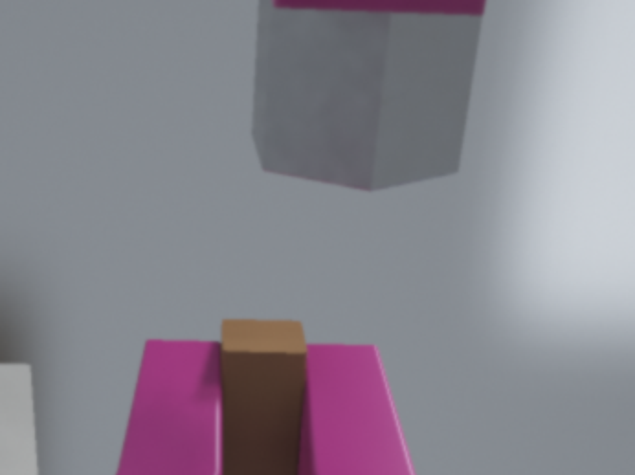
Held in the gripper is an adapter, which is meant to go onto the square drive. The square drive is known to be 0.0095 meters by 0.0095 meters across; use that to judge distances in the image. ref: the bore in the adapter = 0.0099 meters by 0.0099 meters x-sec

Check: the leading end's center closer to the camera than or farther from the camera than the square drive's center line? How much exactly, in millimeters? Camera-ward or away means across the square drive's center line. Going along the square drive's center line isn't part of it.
10.0 mm closer

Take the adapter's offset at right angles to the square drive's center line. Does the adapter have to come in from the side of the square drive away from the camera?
No
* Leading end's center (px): (351, 155)
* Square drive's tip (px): (263, 335)
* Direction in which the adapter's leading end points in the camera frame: [-0.04, 0.85, 0.52]
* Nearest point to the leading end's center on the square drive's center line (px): (275, 128)

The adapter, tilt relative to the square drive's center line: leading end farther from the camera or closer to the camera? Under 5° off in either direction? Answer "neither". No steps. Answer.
neither

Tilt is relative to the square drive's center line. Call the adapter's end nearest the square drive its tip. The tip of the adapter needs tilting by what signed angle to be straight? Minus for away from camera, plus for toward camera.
+4°
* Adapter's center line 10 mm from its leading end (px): (361, 48)

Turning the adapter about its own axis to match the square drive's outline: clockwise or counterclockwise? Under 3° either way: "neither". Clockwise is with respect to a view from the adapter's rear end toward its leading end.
Counterclockwise
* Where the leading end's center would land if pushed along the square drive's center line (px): (331, 376)
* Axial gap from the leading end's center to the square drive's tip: 23.6 mm
